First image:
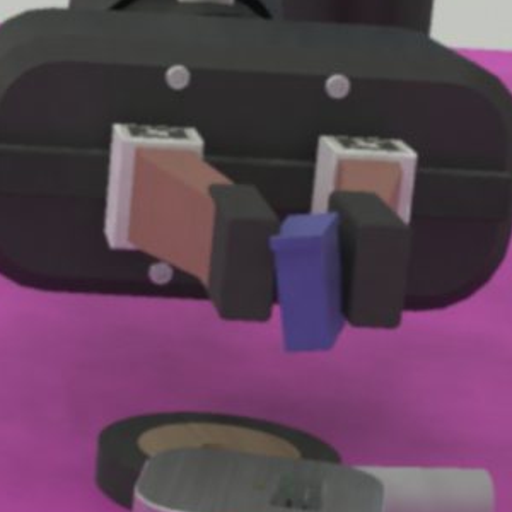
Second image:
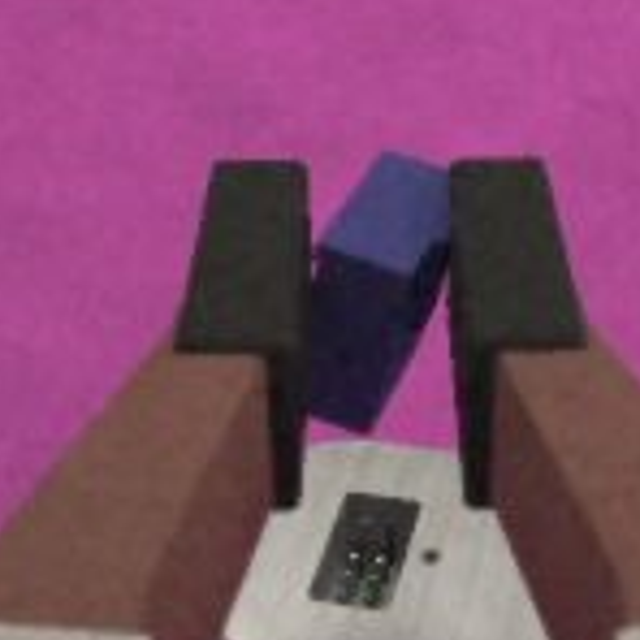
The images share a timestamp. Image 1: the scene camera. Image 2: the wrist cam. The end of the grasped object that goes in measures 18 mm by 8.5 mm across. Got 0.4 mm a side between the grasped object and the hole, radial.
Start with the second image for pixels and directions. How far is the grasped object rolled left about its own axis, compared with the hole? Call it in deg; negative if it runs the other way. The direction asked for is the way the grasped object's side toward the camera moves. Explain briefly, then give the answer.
Across its lower end, its midline runs from (317, 359) to (396, 387)
Matched to the hole, that would run from (316, 362) to (397, 385)
So it's rolled about 5° left
So: 5

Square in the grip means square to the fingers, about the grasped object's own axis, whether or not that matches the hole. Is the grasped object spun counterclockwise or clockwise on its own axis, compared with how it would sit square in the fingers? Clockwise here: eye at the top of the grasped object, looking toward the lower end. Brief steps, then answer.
Across its lower end, its midline runs from (317, 359) to (396, 387)
Square in the fingers, that would run from (315, 367) to (398, 379)
So it's rolled about 19° clockwise
So: Clockwise

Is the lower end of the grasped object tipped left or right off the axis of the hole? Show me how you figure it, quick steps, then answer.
Lower end at (356, 373)
20 mm back along its center line: (394, 214)
If it were straight, that would be at (353, 207)
The difference has a component of 41.1 px right
At about 10.68 px/mm, that's 41.1 / 10.68 = 3.8 mm
Its top leans asin(3.8 / 20) = 11° that way, so its lower end points left
So: Left

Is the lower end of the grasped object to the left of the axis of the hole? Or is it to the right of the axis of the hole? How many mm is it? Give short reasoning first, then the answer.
Lower end at (356, 373), hole at (366, 548)
Gap along the axis ≈ 28.4 mm
Pushed straight in, it lands at (361, 565)
Its miss has a component of 5.6 px left
Scale that way ≈ 8.9 px/mm
Offset = 5.6 / 8.9 = 0.6 mm
So: Left, 0.6 mm

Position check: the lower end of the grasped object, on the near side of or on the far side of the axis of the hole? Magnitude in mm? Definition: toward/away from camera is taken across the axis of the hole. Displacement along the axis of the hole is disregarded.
Near side, 2.8 mm

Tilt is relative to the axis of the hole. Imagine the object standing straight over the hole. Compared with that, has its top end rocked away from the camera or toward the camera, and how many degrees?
Toward the camera, 2 degrees.

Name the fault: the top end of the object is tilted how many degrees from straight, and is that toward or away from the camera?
2 degrees toward the camera
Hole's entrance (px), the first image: (298, 492)
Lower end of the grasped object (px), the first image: (315, 338)
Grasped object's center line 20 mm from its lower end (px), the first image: (305, 229)
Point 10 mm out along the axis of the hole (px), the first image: (304, 440)
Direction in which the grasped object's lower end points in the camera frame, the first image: [0.14, 0.96, 0.26]
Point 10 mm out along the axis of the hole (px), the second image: (365, 486)
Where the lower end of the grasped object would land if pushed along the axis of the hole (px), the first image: (298, 487)
